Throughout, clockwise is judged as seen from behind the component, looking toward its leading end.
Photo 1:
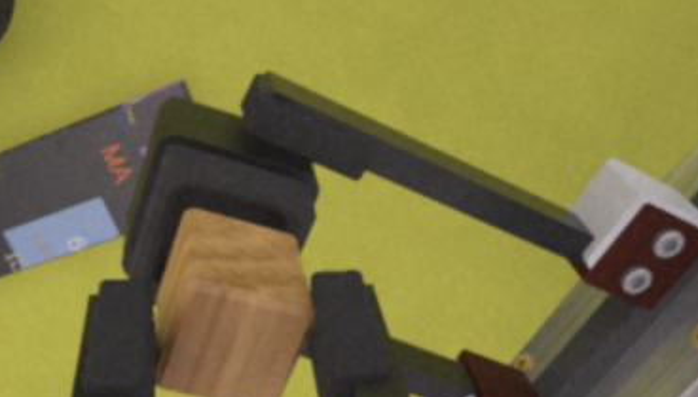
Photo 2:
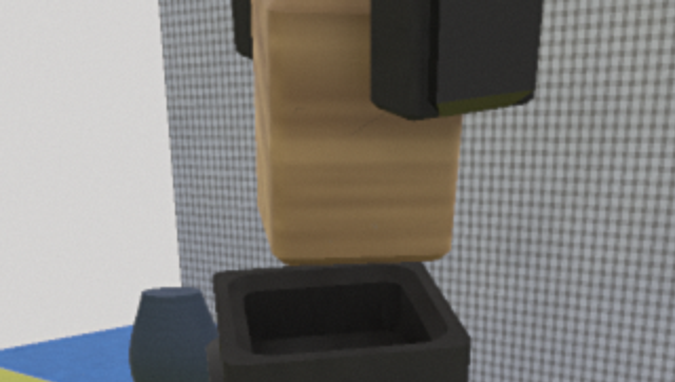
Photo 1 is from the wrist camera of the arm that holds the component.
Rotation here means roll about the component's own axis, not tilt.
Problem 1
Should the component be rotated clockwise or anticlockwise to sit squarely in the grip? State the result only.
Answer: Anticlockwise
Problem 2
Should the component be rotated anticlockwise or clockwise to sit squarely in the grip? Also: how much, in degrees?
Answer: 19° anticlockwise
